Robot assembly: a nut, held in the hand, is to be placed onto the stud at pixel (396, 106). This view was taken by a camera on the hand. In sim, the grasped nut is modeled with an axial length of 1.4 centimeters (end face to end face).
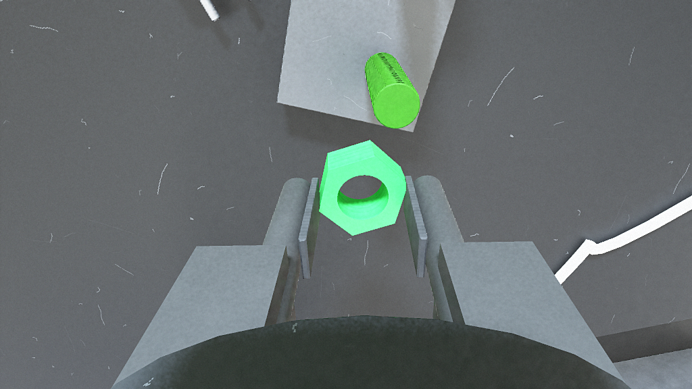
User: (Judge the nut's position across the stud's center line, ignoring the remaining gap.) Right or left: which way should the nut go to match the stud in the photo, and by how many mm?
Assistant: Right, 17 mm

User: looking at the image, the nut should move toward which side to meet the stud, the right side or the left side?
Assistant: the right side

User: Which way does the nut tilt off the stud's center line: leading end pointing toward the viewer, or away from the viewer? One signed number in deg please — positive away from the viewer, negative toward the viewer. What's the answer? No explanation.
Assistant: -1

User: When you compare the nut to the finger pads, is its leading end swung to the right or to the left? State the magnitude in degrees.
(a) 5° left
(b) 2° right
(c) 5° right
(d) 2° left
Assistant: a

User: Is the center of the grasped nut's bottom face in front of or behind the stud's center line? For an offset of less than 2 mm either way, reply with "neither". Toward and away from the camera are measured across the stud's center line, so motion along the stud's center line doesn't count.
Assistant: behind
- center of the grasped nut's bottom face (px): (359, 178)
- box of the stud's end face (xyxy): [375, 84, 418, 127]
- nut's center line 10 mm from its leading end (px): (361, 192)
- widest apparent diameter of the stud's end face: 45 px
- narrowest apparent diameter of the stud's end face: 42 px
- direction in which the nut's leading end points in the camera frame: [-0.07, -0.49, 0.87]
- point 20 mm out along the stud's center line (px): (405, 127)
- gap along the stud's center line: 4 mm
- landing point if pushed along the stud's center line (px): (359, 174)
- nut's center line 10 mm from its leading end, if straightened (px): (360, 192)
